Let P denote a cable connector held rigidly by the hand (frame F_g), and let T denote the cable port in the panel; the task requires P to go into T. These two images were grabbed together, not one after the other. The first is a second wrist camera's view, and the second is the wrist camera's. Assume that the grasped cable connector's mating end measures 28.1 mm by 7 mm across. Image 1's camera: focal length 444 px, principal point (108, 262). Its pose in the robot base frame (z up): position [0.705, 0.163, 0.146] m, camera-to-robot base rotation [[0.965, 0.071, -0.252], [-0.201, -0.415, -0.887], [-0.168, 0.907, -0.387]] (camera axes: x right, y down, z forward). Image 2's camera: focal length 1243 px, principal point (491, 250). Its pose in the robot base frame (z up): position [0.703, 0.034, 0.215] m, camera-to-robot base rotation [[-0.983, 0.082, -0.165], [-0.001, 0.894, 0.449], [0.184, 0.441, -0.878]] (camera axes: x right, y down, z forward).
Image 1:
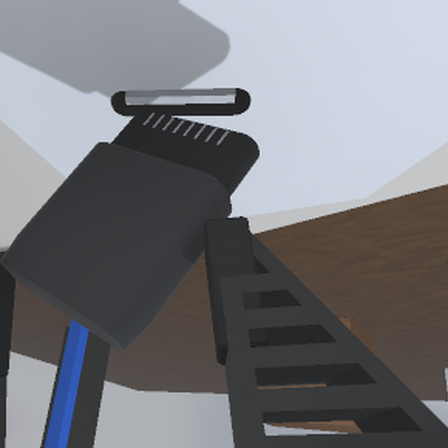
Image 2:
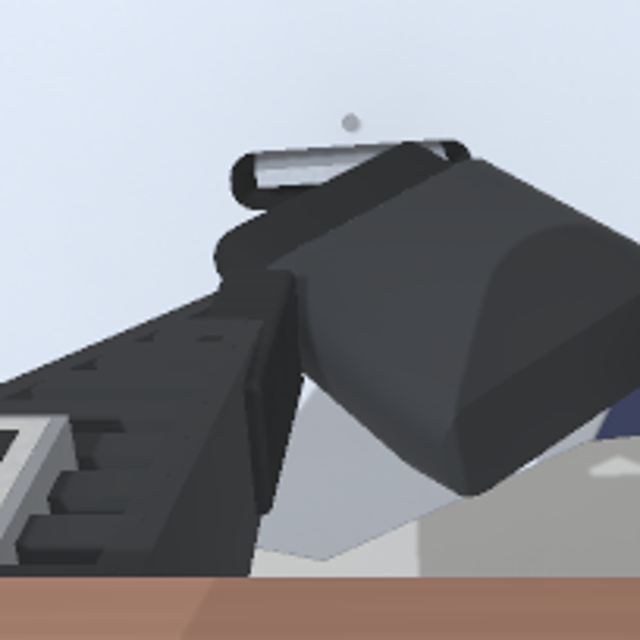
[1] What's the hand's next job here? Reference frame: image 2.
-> Tilt the cable connector's back end 27° left and 5° to the near side, pivoting on its tip. Twist it 11° clockwise, as seen from its back end. Shift the cable connector 4.0 mm right. Then slide it straight in.
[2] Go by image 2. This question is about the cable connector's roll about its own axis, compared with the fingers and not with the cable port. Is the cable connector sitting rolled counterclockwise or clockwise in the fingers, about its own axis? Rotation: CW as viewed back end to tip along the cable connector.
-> Counterclockwise
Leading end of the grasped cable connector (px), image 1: (193, 133)
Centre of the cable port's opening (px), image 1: (178, 103)
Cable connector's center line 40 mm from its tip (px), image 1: (67, 292)
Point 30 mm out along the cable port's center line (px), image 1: (160, 231)
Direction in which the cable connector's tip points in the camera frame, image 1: [0.60, -0.76, 0.25]
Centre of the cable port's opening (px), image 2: (353, 174)
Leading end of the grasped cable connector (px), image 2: (324, 210)
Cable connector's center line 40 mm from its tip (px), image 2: (557, 369)
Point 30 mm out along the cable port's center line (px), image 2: (380, 294)
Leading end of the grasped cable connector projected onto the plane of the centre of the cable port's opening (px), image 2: (319, 181)
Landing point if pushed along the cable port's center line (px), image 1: (197, 101)
